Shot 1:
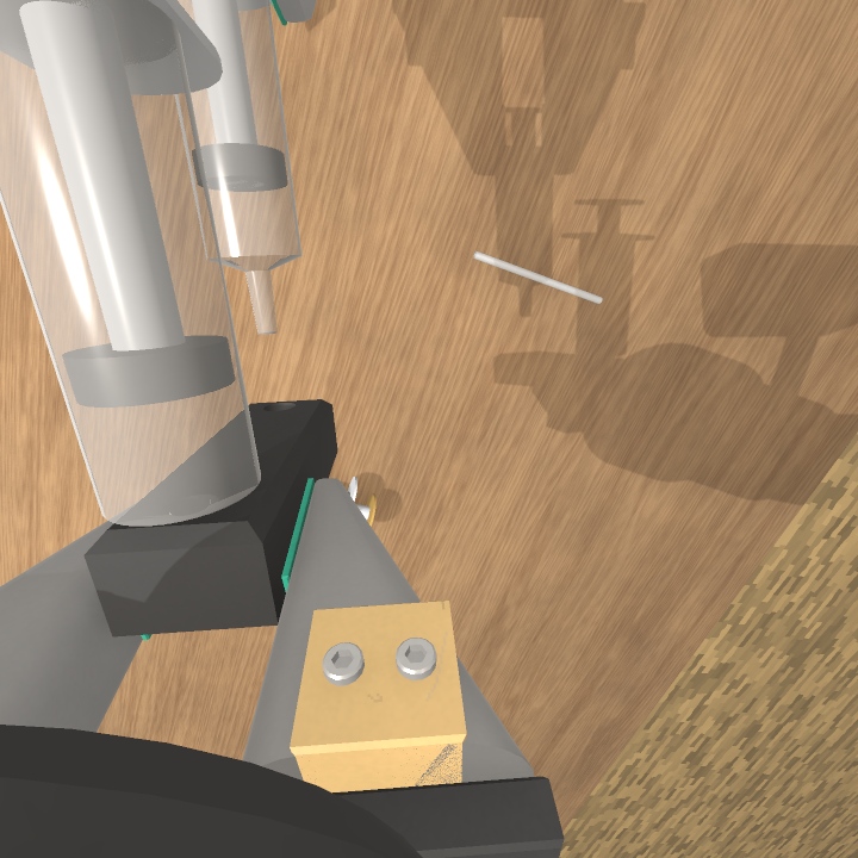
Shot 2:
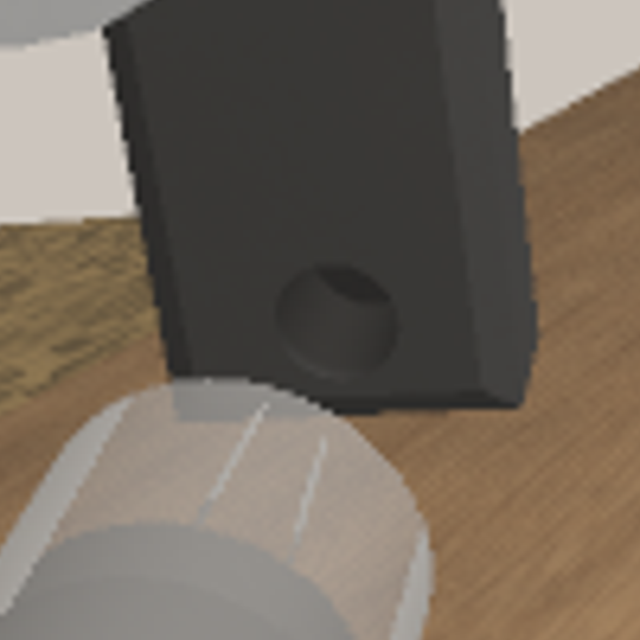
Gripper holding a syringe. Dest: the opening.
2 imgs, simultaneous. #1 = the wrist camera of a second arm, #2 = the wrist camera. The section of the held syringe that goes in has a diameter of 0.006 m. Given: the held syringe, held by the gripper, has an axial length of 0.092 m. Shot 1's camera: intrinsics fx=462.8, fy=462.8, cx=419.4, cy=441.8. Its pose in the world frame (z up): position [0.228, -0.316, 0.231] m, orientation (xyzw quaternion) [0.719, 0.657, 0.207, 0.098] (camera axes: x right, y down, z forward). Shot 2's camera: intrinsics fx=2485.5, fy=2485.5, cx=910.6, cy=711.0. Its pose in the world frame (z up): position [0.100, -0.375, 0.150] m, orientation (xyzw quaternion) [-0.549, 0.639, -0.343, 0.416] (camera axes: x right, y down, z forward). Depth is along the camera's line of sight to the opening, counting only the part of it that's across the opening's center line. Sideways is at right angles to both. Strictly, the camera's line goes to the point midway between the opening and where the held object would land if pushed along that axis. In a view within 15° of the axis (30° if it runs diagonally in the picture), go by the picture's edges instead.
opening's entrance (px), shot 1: (279, 406)
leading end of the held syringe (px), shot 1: (267, 333)
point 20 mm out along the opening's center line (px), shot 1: (267, 332)
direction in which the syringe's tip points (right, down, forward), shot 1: [0.05, 0.94, 0.34]
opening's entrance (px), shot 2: (336, 322)
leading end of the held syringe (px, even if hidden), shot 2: (289, 434)
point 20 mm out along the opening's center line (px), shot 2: (288, 436)
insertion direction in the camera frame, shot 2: [-0.05, -0.49, 0.87]
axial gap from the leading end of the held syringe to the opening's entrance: 20 mm
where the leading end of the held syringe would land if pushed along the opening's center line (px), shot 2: (336, 322)
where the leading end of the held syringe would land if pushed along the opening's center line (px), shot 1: (279, 406)
